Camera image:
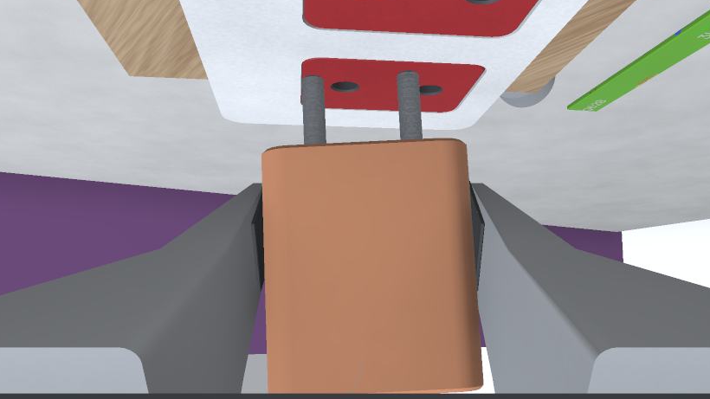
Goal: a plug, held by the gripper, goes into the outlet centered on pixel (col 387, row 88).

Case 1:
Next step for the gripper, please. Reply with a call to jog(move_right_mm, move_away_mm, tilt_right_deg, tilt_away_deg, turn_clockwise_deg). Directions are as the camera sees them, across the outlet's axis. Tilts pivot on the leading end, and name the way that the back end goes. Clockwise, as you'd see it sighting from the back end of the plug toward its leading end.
jog(5.7, 15.8, -3, 0, 7)
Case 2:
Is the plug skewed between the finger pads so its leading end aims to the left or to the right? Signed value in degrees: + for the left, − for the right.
3
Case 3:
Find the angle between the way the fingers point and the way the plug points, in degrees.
54
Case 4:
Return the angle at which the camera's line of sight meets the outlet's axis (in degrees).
69
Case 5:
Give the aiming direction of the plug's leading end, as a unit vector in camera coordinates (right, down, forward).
[-0.05, -0.99, 0.13]
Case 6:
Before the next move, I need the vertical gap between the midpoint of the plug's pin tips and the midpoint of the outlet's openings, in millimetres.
3.2
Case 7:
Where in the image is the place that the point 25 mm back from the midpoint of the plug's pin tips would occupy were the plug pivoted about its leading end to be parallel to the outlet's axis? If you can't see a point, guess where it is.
(359, 198)
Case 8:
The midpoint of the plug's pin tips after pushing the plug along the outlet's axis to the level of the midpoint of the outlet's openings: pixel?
(360, 60)
